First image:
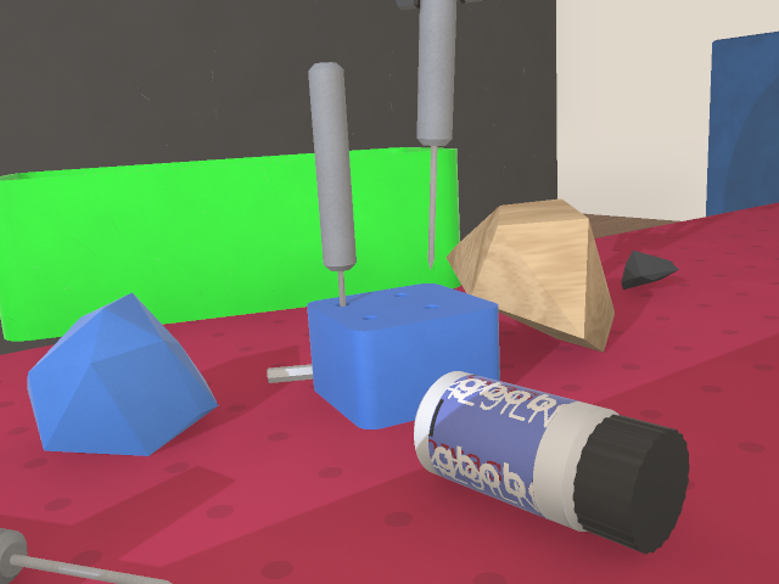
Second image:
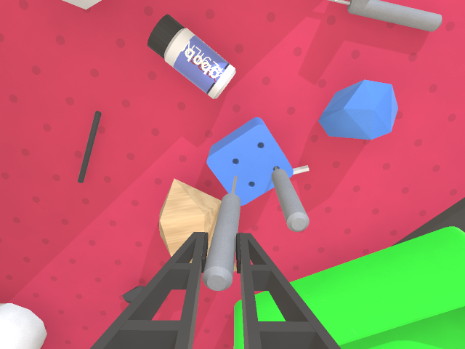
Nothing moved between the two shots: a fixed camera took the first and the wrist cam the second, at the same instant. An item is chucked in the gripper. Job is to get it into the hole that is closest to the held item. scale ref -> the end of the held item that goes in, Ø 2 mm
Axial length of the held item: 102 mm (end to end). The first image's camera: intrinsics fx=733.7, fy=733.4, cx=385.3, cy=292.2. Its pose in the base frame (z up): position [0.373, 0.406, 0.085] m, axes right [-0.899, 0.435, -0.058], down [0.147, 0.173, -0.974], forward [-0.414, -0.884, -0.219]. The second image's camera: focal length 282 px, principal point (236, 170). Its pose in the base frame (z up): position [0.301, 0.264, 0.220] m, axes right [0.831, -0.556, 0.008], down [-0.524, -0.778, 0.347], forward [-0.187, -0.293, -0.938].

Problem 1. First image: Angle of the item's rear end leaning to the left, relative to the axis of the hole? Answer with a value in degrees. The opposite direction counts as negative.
-4

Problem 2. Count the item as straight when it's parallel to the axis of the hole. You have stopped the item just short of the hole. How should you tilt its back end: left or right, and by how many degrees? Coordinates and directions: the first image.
Left, 4°

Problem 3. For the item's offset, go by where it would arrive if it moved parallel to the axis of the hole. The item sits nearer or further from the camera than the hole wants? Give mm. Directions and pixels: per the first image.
Further, 6.4 mm.

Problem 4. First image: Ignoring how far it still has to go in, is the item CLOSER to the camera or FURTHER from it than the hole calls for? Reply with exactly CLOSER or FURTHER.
FURTHER
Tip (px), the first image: (430, 269)
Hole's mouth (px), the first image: (431, 306)
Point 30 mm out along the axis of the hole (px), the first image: (427, 210)
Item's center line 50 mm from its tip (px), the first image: (435, 107)
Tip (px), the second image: (236, 175)
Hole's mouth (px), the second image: (235, 161)
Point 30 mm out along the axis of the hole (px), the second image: (235, 177)
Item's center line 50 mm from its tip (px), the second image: (229, 210)
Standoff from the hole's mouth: 10.6 mm
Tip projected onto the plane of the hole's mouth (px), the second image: (235, 170)
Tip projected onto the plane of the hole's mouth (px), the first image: (432, 301)
